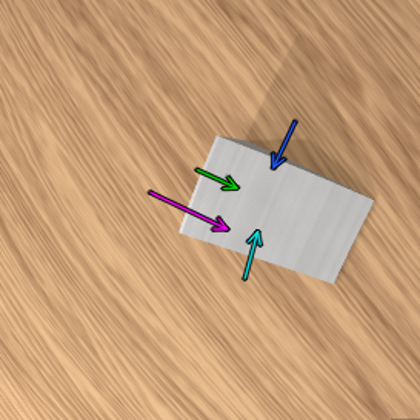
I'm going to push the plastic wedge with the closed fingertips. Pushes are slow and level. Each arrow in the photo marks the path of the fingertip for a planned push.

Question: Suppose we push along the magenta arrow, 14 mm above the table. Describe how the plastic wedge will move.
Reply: It slides, and turns counterclockwise by about 30° (seen from above).
